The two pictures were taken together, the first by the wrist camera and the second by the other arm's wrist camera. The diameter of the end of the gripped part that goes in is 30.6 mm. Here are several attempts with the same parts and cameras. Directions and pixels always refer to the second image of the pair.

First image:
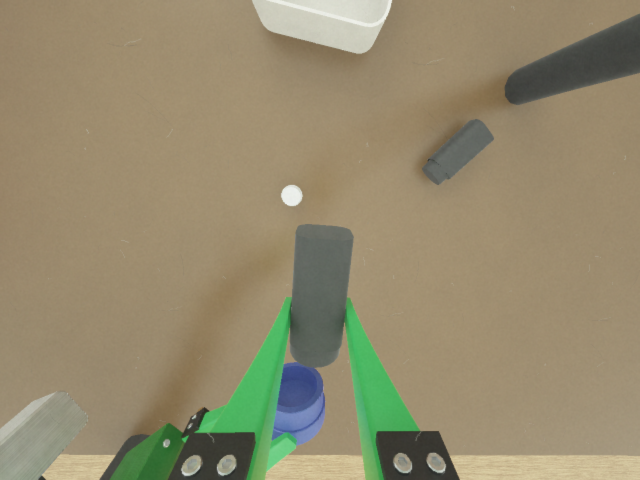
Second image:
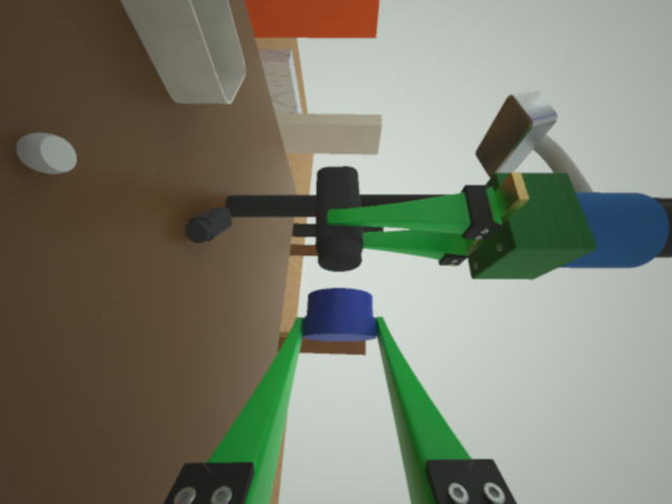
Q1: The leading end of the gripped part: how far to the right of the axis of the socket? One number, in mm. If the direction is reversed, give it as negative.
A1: -0.4
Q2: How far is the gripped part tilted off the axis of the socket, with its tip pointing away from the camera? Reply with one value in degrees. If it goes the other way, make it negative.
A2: -4
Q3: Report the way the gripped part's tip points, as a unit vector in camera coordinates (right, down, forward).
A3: [0.03, 0.89, -0.46]

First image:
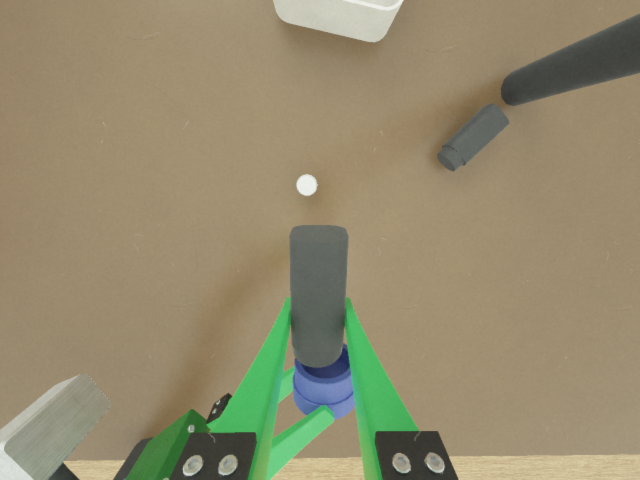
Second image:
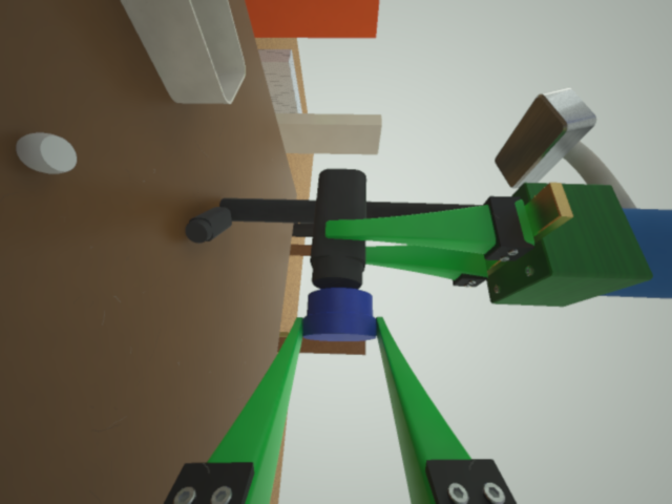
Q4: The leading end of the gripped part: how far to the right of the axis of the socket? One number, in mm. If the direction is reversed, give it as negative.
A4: -2.1
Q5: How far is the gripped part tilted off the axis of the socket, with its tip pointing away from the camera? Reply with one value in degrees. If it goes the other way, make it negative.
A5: -1
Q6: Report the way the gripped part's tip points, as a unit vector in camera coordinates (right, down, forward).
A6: [-0.04, 0.91, -0.42]
